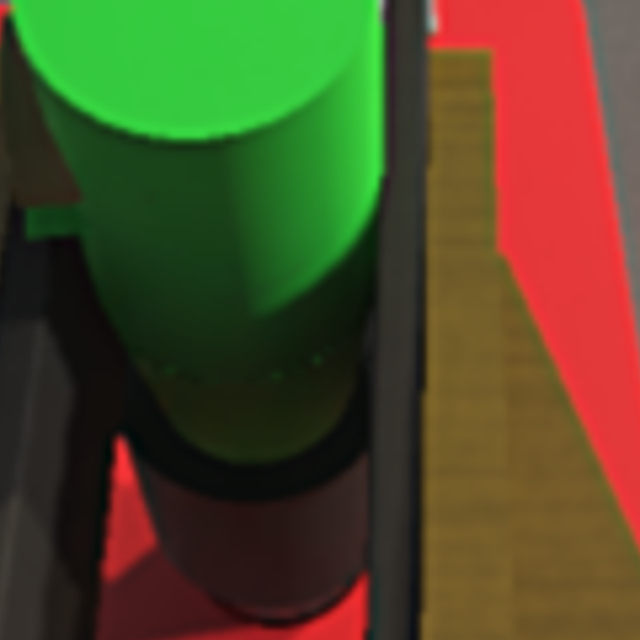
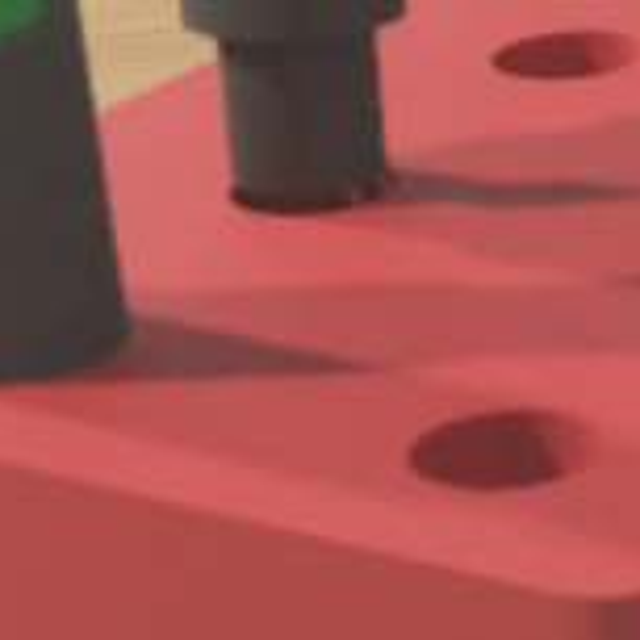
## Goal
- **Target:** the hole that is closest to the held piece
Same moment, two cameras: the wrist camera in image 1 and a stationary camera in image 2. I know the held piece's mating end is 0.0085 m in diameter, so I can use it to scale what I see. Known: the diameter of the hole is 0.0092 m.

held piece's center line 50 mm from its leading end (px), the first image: (212, 82)
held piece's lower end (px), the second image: (309, 177)
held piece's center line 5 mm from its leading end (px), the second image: (301, 83)
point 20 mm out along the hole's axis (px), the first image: (244, 372)
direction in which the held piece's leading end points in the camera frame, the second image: [0.04, 0.89, 0.45]
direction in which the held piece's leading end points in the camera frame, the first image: [-0.03, 0.49, 0.87]
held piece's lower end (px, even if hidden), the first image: (282, 536)

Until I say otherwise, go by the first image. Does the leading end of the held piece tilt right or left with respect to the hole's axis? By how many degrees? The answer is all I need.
left, 1 degree
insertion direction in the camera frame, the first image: [0.01, 0.57, 0.82]
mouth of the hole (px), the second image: (312, 186)
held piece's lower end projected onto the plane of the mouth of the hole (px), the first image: (283, 540)

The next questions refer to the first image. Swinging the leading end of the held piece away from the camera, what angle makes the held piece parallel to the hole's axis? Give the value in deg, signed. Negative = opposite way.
-5

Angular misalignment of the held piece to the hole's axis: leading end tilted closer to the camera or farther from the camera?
farther
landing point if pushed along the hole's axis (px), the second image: (310, 186)

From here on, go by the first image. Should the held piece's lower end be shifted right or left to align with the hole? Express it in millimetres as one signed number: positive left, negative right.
+0.1

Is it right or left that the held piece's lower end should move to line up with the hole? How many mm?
left, 0.1 mm
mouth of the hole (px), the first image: (281, 541)
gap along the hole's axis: 0.5 mm
